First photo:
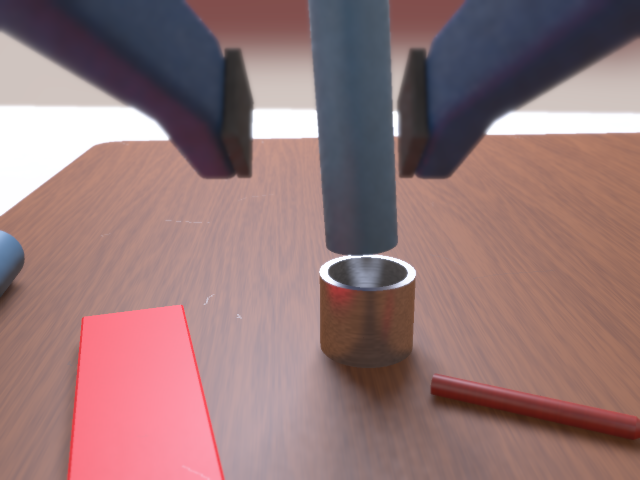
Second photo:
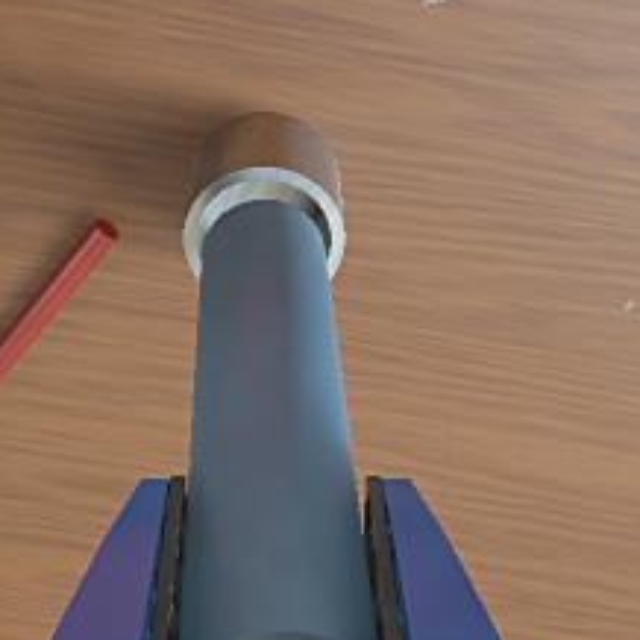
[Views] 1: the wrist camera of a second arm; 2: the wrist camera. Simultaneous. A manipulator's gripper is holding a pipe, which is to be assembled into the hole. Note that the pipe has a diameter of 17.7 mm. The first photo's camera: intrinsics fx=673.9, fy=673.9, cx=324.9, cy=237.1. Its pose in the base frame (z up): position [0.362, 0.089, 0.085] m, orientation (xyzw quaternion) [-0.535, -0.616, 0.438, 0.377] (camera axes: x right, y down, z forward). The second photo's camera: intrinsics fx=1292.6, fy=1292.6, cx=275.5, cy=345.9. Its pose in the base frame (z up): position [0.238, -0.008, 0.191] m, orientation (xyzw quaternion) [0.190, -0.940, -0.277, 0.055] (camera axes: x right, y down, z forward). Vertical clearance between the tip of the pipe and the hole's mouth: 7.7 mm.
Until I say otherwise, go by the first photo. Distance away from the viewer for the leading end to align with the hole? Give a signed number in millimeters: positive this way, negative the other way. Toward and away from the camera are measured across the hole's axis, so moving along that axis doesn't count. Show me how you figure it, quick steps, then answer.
The first photo: leading end at (361, 243), hole at (367, 271)
The second photo: leading end at (263, 256), hole at (264, 240)
Let g be the gap along the axis, d the offset away from the first photo's camera, and s the offset to the right in the first photo
s ≈ -1.5 mm
In the first photo it looks 6.9 mm out along the axis: 0.93 g + 0.38 d = 6.9
In the second photo it looks -0.1 mm across the axis (right is positive): 0.96 d - 0.29 s = -0.1
Solving: g = 7.6 mm, d = -0.6 mm
Final answer: 0.6

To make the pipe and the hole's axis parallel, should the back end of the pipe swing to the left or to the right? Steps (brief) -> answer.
Leading end at (361, 243)
50 mm back along its center line: (350, 31)
If it were straight, that would be at (364, 31)
The difference has a component of 14.6 px to the left
At about 4.5 px/mm, that's 14.6 / 4.5 = 3.2 mm
Its back end leans asin(3.2 / 50) = 4° that way, so its leading end points to the right
Final answer: right
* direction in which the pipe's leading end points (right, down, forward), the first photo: [0.07, 0.94, 0.32]
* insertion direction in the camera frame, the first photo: [0.00, 0.94, 0.33]
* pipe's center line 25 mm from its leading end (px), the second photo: (266, 341)
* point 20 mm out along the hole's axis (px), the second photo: (262, 310)
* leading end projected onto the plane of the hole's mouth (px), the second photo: (263, 231)
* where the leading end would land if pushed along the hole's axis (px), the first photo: (361, 272)

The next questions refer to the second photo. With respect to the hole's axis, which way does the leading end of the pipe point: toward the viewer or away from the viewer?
away

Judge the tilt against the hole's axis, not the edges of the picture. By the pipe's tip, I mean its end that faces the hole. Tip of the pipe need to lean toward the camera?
Yes
